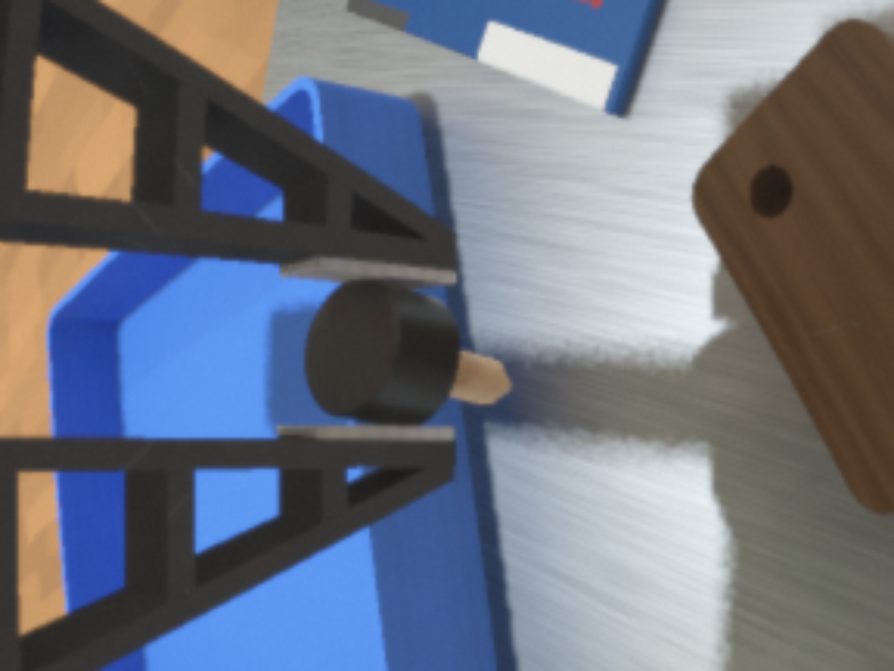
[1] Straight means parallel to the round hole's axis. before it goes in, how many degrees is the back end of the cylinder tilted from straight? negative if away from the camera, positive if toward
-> +5°
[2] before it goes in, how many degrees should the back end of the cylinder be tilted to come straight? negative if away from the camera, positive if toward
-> -5°
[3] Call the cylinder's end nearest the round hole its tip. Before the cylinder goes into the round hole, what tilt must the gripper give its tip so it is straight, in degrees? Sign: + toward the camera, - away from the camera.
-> +5°
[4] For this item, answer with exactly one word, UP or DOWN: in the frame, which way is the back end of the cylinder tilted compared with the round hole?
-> UP
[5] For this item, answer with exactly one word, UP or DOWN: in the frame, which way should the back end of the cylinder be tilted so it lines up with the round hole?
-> DOWN
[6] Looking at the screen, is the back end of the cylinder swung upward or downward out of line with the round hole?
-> upward
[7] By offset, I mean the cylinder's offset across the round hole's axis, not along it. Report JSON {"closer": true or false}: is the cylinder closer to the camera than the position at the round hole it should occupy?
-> {"closer": false}
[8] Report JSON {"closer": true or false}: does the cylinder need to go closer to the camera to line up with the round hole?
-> {"closer": true}
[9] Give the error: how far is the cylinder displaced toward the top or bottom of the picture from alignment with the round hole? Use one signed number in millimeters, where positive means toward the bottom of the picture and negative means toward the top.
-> +31.5 mm
